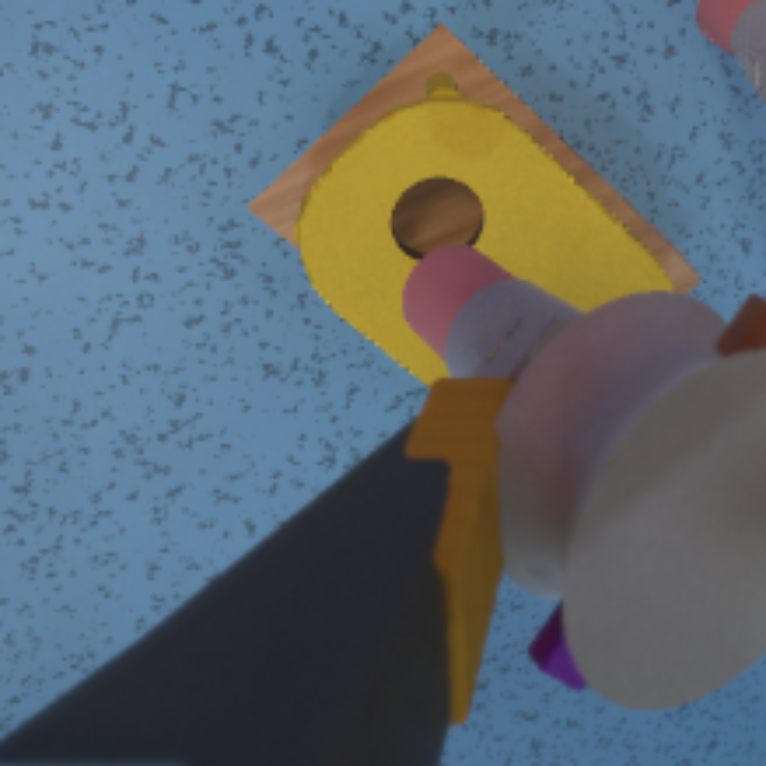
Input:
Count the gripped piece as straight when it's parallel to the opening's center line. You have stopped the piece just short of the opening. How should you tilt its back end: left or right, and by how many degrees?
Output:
Left, 19°
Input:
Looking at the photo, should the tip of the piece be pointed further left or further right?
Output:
It should be pointed further right.
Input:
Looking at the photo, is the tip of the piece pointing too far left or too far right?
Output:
It's pointing too far left.
